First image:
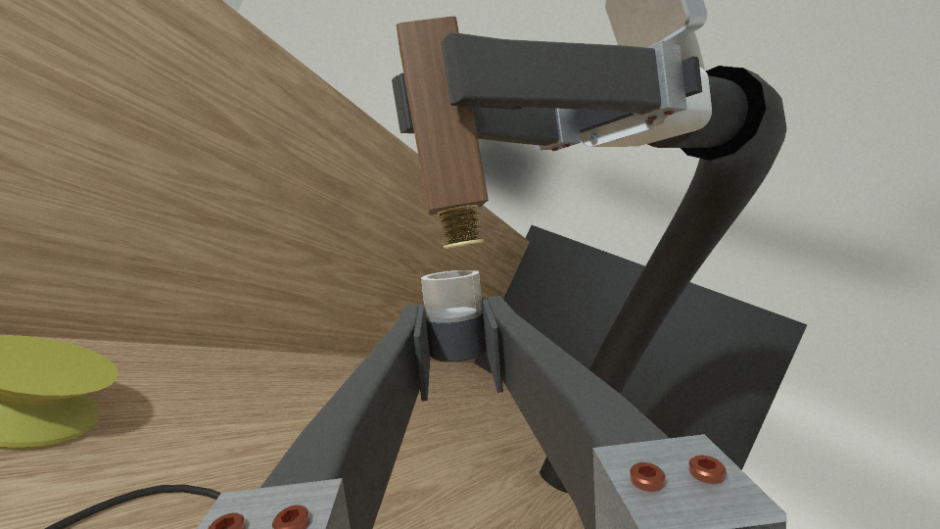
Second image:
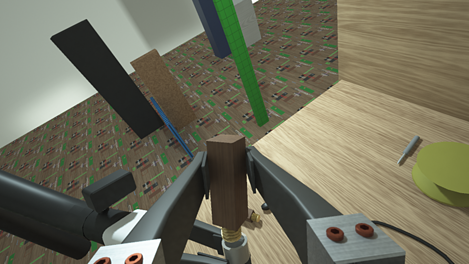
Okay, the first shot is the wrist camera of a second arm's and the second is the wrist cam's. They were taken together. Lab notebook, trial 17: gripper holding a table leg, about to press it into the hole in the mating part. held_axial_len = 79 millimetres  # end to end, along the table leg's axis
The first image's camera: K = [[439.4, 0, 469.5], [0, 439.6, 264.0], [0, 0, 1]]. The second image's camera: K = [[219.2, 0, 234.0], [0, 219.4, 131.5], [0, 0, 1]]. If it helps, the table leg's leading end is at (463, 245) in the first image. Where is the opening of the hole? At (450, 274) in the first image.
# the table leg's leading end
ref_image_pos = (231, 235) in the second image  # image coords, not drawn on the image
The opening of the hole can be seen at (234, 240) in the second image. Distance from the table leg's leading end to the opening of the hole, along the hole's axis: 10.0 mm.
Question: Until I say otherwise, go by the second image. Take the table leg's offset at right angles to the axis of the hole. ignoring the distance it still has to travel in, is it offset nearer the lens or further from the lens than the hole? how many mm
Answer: nearer the lens, 6.9 mm
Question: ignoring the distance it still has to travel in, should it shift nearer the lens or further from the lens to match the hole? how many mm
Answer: further from the lens, 6.9 mm
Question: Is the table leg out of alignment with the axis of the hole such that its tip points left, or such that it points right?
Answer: left
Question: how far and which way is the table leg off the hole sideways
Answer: 1.5 mm left
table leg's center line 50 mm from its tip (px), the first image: (440, 113)
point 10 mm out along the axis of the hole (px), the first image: (447, 248)
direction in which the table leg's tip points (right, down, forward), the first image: [0.17, 0.98, 0.03]
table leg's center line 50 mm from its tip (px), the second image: (228, 176)
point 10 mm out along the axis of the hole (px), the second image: (232, 230)
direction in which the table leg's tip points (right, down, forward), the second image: [0.05, 0.98, 0.21]
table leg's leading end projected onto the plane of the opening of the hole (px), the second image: (233, 246)
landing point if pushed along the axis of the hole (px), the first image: (466, 271)
